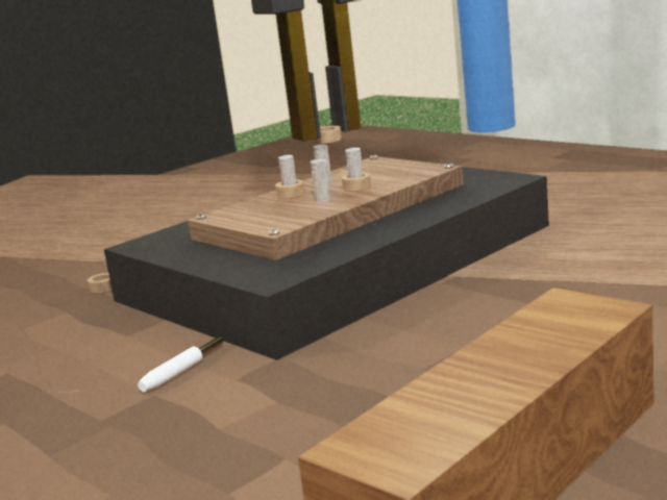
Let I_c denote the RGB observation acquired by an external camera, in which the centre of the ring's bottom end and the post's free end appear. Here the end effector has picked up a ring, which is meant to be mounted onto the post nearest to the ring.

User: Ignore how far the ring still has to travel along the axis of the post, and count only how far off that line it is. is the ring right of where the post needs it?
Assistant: yes
